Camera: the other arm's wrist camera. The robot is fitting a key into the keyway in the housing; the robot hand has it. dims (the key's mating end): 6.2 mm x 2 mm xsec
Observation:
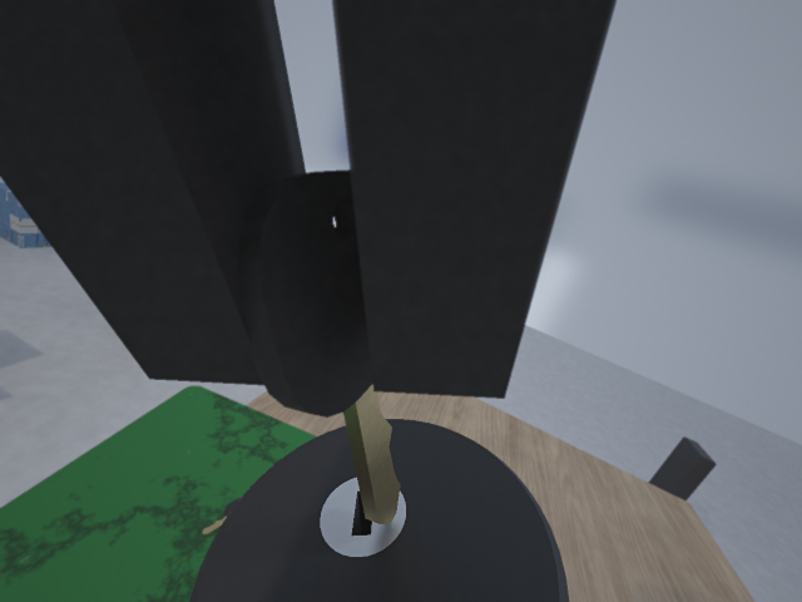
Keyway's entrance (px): (363, 511)
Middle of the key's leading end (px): (387, 515)
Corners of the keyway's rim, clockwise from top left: (357, 491), (374, 490), (371, 535), (351, 536)
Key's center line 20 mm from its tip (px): (365, 393)
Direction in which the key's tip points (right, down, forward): [0.11, 0.93, 0.34]
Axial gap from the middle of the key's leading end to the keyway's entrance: 1.4 mm
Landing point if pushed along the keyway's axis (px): (387, 523)
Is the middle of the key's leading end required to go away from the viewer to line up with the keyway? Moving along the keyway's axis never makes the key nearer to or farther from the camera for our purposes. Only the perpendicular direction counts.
Yes
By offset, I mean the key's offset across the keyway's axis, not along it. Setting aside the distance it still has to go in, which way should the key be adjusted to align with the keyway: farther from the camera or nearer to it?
Farther
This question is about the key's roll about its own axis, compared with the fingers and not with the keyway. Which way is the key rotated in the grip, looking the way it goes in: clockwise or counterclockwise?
clockwise
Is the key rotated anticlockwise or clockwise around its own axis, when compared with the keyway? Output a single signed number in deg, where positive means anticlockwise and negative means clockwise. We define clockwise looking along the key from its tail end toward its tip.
-27
